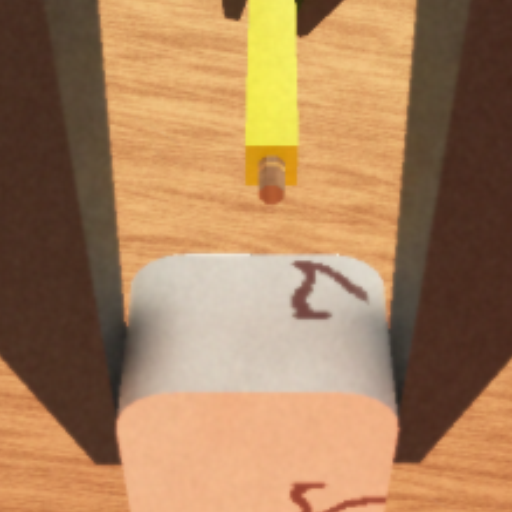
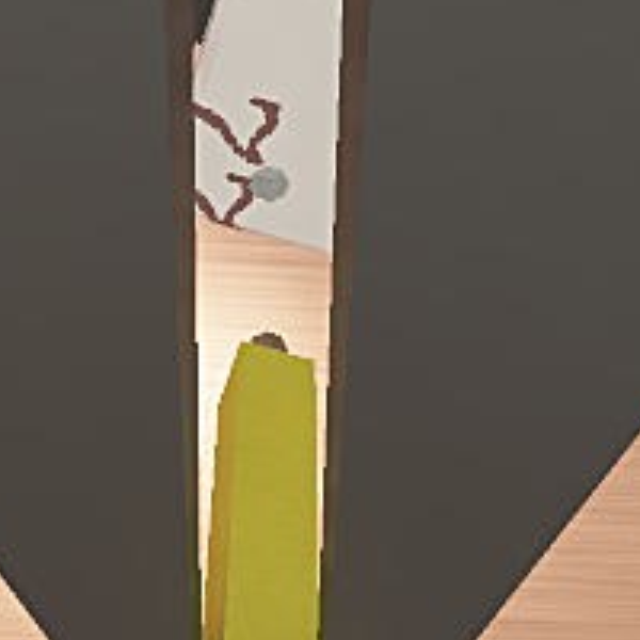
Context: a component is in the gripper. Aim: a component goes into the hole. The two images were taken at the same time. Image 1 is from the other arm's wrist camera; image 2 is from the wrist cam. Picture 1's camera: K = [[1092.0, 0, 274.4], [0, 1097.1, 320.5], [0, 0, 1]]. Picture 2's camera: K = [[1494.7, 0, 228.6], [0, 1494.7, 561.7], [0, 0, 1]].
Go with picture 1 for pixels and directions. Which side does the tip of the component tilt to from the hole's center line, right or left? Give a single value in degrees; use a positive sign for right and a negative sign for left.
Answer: -1
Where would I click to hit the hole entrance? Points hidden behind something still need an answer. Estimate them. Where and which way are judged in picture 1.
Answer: (274, 393)
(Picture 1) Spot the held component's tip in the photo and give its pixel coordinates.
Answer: (271, 195)
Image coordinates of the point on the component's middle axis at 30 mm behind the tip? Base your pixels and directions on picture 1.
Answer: (271, 45)
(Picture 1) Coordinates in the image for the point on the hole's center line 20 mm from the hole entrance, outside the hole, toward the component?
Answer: (272, 253)
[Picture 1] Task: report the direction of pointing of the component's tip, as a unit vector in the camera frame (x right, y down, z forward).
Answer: [0.00, 0.77, -0.64]
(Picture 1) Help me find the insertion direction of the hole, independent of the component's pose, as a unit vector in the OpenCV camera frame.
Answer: [0.01, 0.77, -0.64]
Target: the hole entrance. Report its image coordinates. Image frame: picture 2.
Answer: (269, 185)
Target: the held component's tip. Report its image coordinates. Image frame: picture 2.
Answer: (267, 347)
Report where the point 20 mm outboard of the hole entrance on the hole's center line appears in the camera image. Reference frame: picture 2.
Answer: (267, 288)
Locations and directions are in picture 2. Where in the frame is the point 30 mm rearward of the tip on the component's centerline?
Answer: (260, 579)
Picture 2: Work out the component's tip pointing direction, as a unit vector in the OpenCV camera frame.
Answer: [0.04, -0.66, 0.75]
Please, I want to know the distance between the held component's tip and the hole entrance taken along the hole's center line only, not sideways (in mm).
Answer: 30 mm
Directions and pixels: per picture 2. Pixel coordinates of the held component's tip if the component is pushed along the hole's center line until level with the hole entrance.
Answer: (269, 185)
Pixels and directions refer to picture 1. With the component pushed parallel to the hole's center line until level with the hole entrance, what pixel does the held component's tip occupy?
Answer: (273, 393)
